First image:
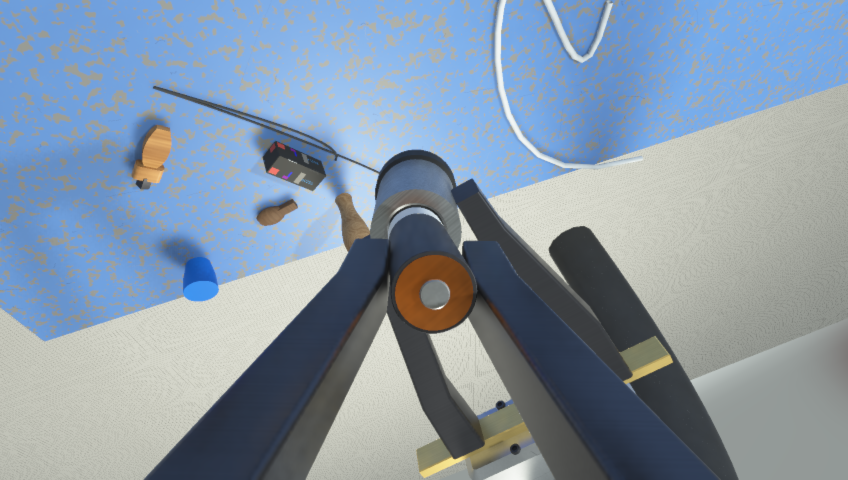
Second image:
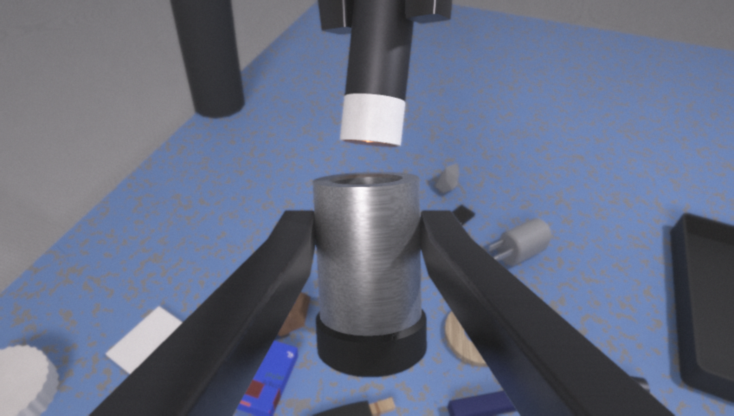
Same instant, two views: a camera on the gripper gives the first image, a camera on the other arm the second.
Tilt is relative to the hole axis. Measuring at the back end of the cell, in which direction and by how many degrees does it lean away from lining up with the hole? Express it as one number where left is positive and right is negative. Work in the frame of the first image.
-3°
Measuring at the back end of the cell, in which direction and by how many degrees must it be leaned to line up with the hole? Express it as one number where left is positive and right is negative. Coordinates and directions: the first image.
+3°
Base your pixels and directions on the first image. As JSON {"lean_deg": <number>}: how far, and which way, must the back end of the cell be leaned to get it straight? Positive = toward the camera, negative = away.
{"lean_deg": -11}
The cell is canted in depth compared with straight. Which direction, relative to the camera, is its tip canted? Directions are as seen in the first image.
Away from the camera
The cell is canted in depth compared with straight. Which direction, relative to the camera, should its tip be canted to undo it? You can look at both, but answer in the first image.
Toward the camera
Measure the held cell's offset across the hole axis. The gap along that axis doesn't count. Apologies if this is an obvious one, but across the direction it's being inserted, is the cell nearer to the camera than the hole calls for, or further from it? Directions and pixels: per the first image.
nearer
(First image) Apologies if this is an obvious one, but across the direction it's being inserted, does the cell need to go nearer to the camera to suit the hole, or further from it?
further
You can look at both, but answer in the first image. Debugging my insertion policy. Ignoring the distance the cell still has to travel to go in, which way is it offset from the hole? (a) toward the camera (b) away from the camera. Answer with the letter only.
a
